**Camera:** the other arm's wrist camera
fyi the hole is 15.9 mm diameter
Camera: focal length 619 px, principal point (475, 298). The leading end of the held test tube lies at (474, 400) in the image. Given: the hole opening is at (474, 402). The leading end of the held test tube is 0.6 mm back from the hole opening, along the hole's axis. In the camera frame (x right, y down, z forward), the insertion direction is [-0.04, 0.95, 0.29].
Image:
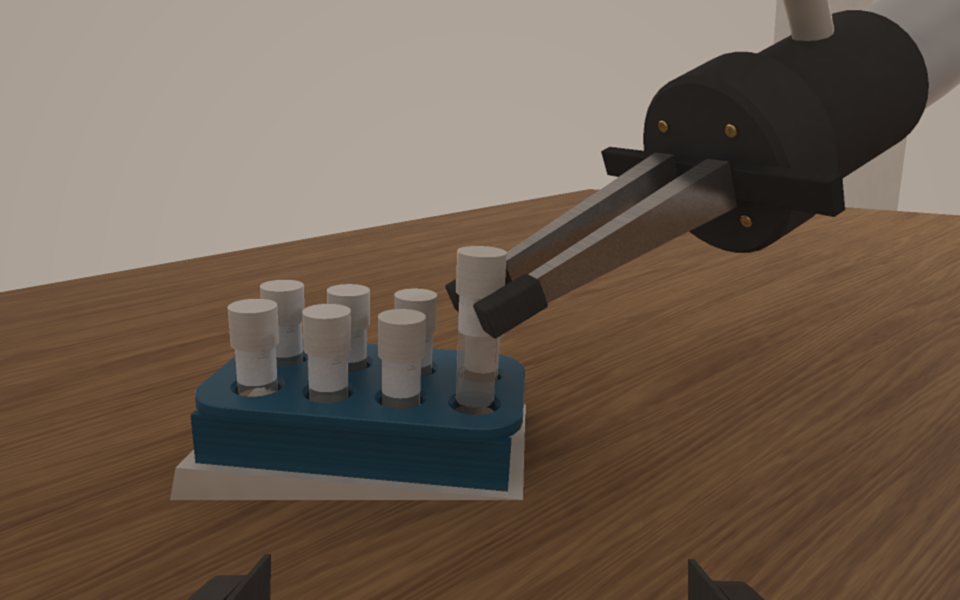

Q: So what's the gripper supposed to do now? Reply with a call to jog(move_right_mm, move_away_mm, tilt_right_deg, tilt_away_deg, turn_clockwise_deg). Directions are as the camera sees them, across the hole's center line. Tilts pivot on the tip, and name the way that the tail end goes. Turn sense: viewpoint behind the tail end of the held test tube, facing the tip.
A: jog(0.0, -0.6, 0, 0, 0)

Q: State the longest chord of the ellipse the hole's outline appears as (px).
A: 44 px

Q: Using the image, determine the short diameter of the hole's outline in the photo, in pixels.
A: 20 px

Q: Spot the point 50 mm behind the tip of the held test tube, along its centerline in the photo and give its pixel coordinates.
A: (481, 264)

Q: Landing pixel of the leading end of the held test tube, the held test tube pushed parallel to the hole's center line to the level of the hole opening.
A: (474, 401)
